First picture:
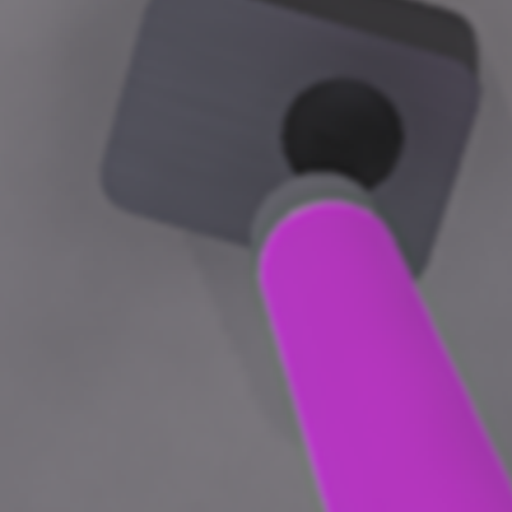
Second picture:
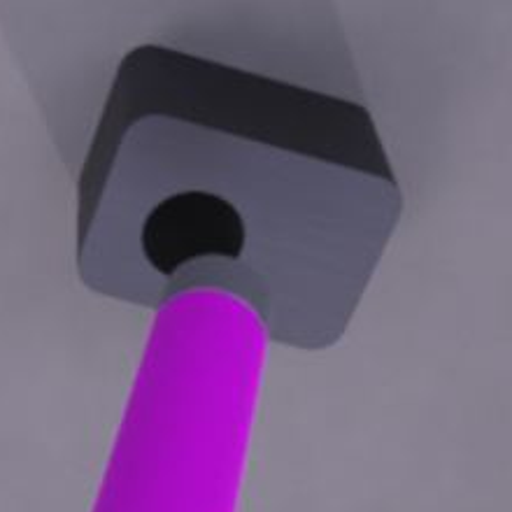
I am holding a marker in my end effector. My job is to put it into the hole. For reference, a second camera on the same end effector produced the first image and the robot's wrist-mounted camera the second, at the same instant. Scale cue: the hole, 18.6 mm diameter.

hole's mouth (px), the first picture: (342, 137)
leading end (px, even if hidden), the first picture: (316, 234)
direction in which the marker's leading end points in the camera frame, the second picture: [0.23, -0.47, 0.85]
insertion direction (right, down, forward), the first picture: [0.02, -0.22, 0.97]
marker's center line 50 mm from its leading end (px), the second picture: (170, 485)
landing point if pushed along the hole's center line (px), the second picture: (205, 214)
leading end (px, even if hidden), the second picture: (218, 301)
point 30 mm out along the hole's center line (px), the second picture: (204, 327)
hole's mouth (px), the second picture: (193, 236)
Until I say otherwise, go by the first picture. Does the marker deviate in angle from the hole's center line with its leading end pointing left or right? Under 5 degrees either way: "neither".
left
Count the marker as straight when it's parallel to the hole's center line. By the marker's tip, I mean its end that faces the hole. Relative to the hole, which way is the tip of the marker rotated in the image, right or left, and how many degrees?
Left, 12 degrees
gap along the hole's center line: 29.4 mm
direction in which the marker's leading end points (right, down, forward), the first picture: [-0.19, -0.24, 0.95]
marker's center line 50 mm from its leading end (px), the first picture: (377, 395)
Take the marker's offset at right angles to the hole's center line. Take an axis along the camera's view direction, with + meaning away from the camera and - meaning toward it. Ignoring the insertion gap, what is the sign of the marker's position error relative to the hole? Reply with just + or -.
+
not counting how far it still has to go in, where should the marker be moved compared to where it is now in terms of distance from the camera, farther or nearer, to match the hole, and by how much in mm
nearer, 4.9 mm
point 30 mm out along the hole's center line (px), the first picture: (330, 203)
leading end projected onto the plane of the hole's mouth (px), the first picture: (329, 166)
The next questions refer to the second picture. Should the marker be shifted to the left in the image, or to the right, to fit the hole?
It should be shifted to the left.
